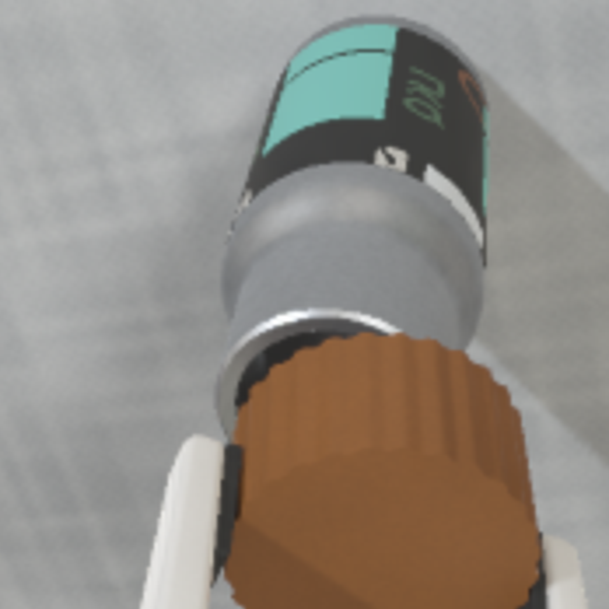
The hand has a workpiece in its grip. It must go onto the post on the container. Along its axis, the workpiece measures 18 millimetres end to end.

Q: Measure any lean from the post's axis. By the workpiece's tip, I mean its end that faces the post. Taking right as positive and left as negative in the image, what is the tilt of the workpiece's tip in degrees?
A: -6°
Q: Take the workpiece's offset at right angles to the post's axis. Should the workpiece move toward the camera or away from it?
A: toward
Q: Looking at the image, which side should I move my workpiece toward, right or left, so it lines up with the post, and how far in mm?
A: Left, 5.7 mm
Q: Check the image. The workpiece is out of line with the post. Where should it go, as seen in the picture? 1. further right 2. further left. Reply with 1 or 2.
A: 2
